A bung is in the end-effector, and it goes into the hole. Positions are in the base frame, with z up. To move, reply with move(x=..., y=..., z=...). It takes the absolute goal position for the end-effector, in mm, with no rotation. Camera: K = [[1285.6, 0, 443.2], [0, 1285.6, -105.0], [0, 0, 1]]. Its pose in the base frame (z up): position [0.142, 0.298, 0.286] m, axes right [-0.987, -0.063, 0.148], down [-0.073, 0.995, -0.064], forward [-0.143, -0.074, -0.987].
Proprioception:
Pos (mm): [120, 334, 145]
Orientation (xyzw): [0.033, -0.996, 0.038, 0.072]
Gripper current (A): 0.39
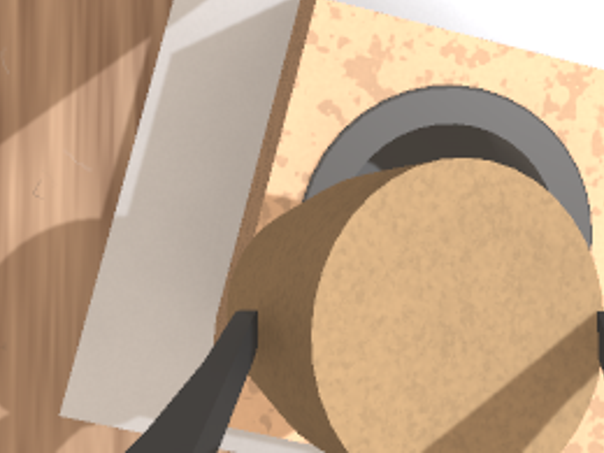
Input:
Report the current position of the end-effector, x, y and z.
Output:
[120, 334, 145]
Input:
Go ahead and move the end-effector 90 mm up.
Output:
move(x=120, y=334, z=235)
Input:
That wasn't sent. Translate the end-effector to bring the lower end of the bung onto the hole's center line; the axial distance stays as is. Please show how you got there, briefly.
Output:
Now at [120, 334, 145]
Move by [-19, -6, 0]
x: 120 - 19 = 101
y: 334 - 6 = 328
z: 145 + 0 = 145
Answer: move(x=101, y=328, z=145)
